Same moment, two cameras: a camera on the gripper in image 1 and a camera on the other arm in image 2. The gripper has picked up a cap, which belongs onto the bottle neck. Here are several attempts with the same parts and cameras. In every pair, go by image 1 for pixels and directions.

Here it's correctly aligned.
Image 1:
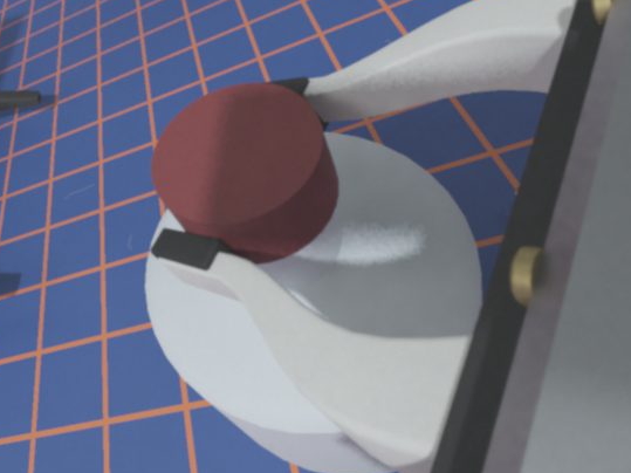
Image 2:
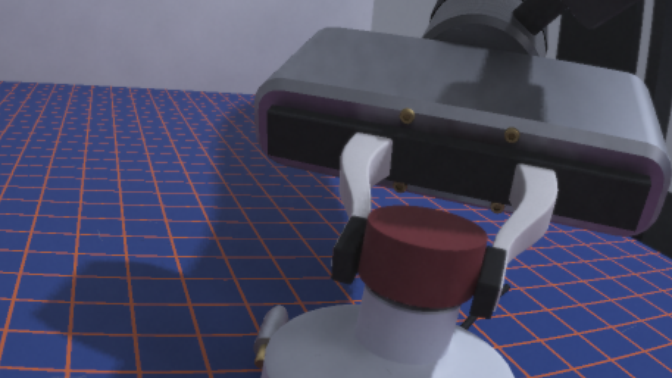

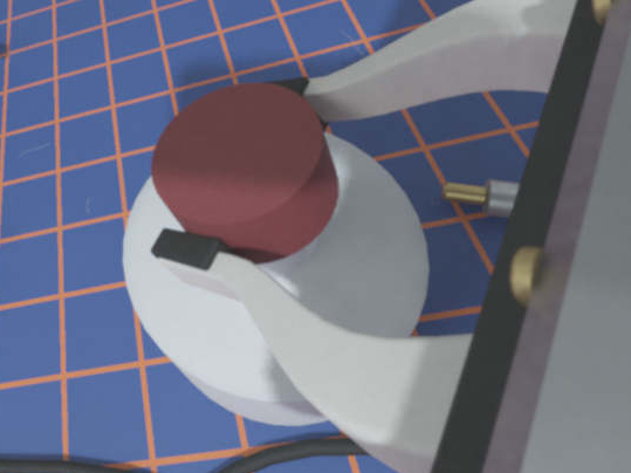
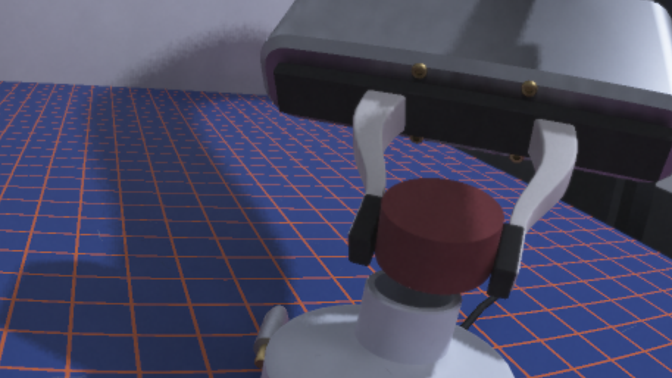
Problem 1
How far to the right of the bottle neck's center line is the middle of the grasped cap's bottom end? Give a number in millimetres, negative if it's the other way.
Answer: 0

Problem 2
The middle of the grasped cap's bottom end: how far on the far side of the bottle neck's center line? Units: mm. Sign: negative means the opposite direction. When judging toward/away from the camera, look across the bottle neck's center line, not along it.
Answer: -4

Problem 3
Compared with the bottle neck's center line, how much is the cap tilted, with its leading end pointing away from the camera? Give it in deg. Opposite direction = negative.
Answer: -7.4

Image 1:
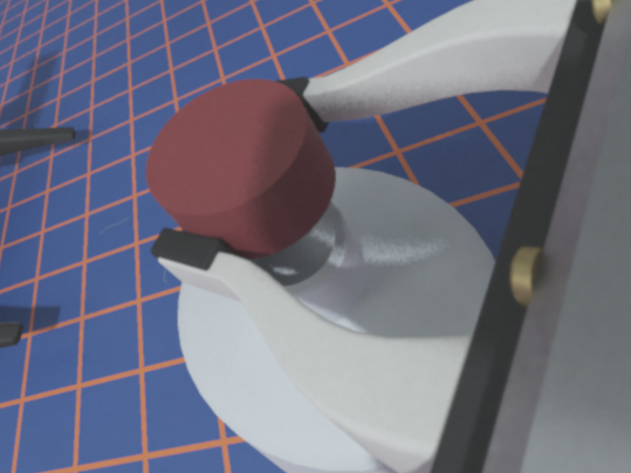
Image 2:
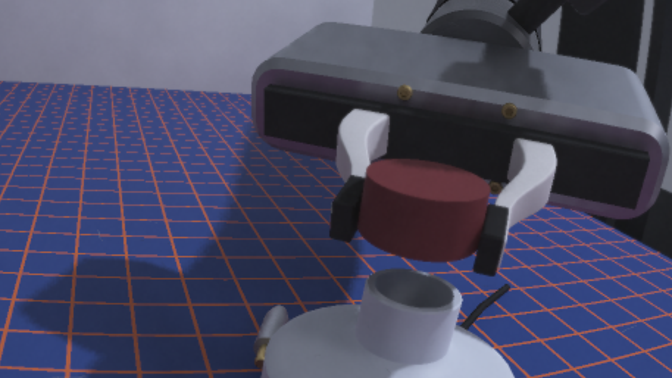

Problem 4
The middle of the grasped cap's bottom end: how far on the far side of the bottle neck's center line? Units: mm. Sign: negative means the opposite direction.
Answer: 2

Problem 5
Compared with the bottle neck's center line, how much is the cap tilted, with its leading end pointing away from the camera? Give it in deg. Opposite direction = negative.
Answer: -2.3

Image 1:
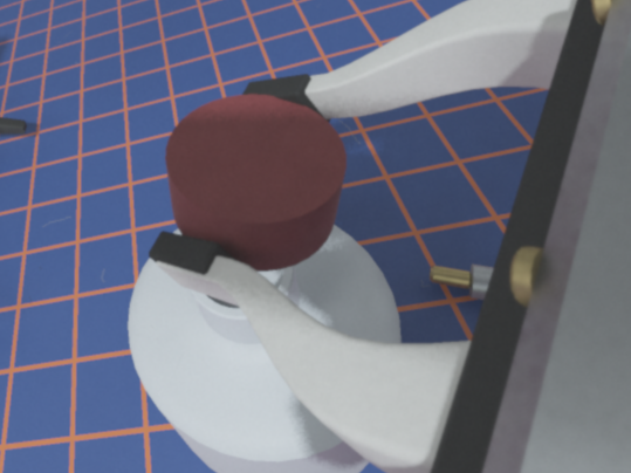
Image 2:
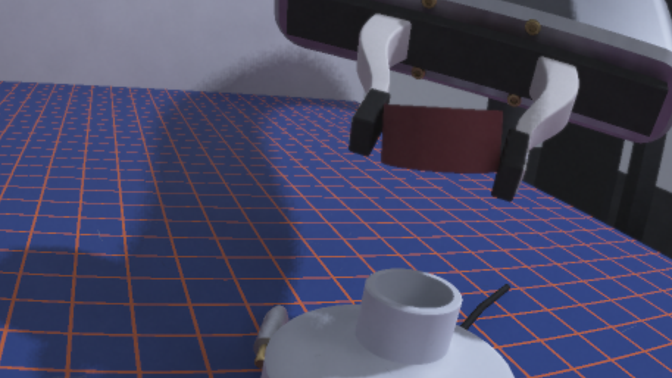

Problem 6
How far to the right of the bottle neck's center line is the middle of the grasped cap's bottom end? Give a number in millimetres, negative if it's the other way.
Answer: 6

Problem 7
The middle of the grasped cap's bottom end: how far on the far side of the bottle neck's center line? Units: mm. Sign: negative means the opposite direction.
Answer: -5

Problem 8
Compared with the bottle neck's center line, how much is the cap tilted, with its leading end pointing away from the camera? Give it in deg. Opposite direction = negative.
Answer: -0.5

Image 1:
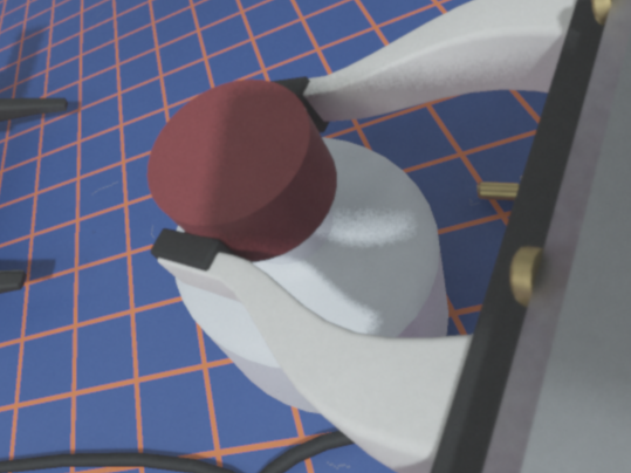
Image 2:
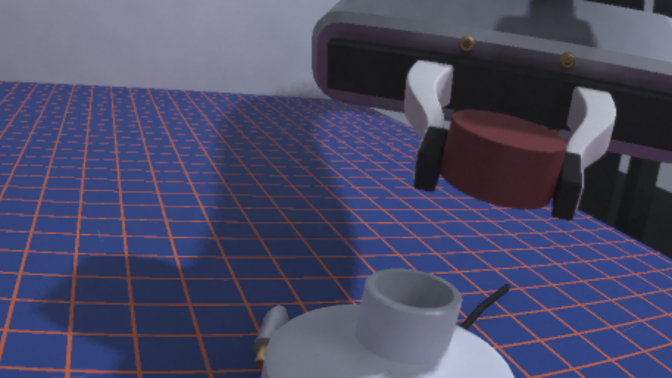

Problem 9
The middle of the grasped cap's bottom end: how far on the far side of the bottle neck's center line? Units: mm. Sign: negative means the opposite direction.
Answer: -19
